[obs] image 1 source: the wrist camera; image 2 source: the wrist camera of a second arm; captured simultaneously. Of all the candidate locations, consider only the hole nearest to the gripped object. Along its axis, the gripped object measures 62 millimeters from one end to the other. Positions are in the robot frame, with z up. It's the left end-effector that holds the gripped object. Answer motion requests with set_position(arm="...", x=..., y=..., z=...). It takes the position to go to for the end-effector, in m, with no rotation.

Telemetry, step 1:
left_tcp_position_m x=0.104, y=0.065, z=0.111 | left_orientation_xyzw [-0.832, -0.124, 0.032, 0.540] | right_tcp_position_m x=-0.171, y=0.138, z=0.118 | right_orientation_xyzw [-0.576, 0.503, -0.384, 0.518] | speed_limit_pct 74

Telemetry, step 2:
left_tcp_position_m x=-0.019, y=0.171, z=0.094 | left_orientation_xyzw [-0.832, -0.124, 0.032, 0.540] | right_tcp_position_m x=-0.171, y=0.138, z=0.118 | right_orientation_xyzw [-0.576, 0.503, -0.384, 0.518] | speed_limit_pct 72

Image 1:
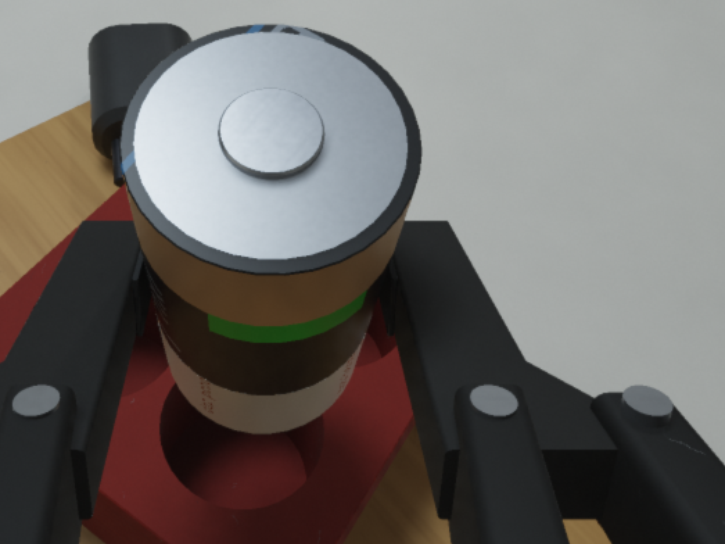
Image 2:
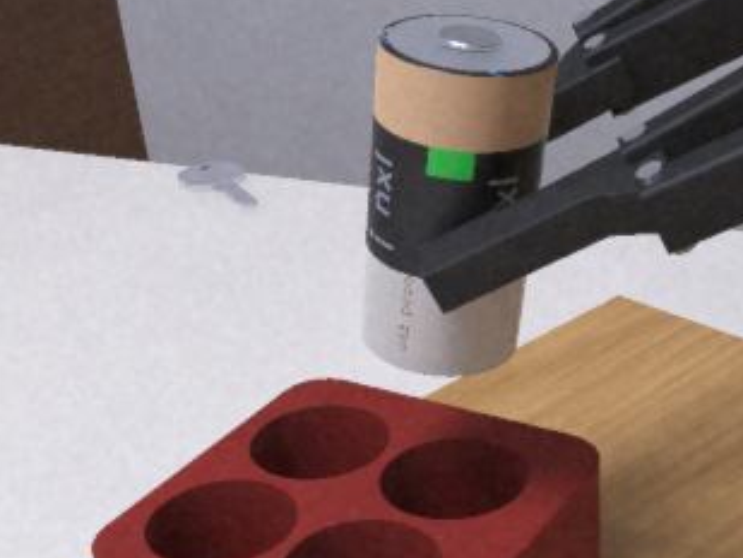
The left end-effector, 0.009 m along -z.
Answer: set_position(arm="left", x=-0.019, y=0.171, z=0.085)
